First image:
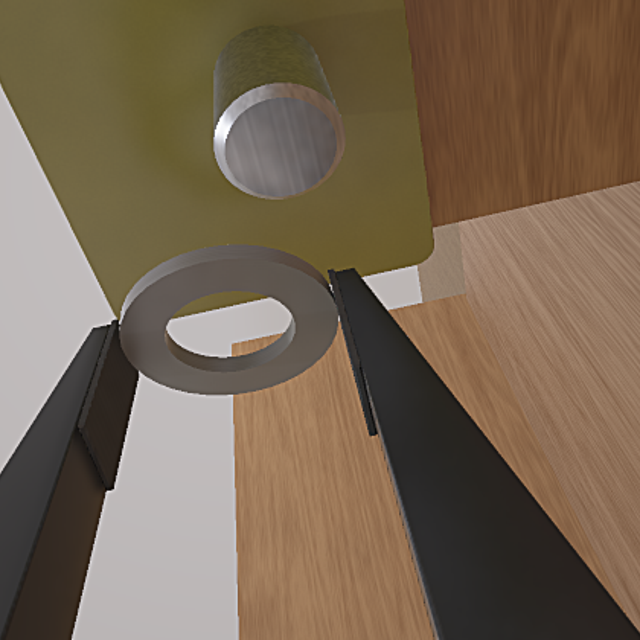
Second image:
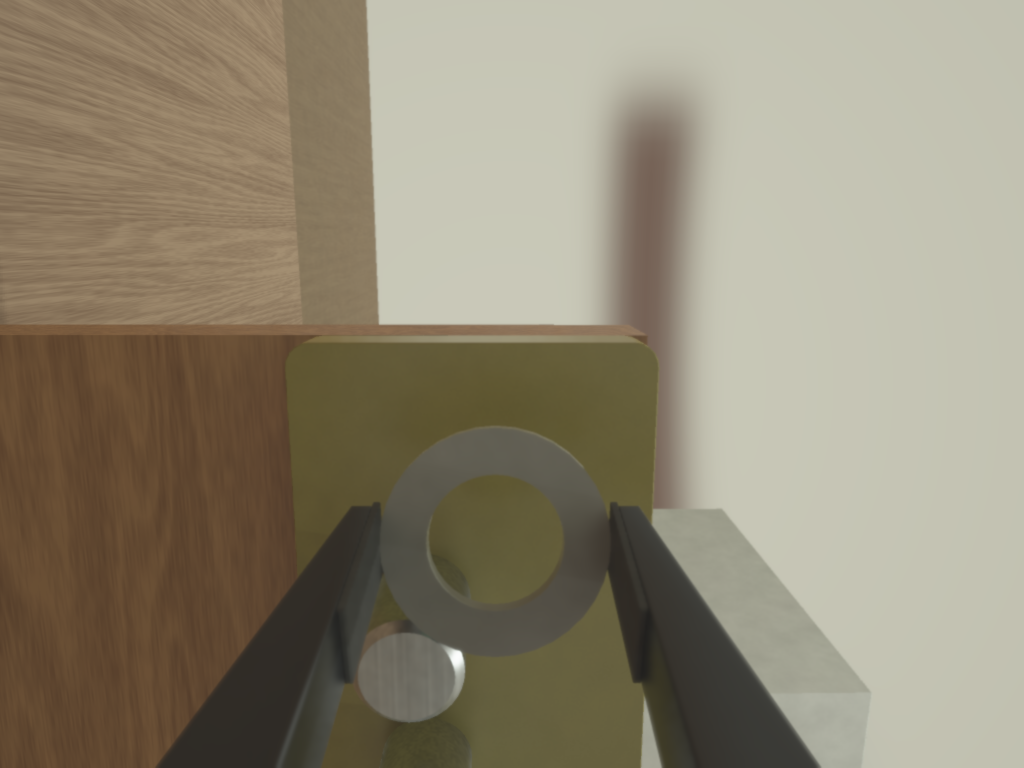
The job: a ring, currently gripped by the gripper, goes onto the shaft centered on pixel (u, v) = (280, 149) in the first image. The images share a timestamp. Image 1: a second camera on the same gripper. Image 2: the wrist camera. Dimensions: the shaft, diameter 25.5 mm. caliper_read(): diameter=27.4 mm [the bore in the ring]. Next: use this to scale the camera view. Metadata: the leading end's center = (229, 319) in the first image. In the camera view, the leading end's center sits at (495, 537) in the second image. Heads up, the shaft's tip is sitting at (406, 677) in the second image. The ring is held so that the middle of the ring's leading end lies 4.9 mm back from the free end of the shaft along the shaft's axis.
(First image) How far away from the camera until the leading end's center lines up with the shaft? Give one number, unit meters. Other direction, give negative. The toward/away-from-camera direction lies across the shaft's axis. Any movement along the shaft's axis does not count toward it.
-0.0377

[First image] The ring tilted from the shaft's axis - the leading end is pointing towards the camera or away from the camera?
towards

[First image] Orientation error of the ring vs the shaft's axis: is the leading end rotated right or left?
left
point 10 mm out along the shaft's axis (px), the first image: (285, 176)
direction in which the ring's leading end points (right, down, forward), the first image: [-0.09, -0.64, 0.76]
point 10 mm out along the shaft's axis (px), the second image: (400, 706)
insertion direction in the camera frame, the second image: [-0.02, -0.19, 0.98]
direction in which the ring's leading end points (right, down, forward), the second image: [-0.01, -0.04, 1.00]
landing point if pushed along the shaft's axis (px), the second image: (495, 528)
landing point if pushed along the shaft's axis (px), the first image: (228, 303)

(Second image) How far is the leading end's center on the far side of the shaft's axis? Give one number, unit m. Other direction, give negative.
-0.0372

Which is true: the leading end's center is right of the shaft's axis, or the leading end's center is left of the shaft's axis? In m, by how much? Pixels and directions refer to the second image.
right, 0.0148 m
